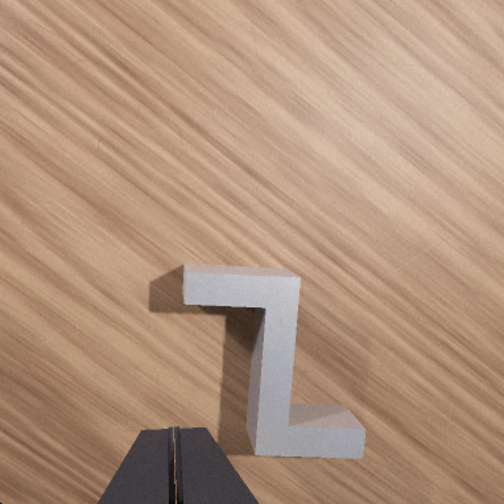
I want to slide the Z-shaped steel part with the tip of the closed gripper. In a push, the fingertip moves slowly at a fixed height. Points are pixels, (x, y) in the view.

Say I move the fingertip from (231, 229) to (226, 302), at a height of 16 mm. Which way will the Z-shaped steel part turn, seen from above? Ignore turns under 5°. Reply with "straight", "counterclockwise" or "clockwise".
counterclockwise
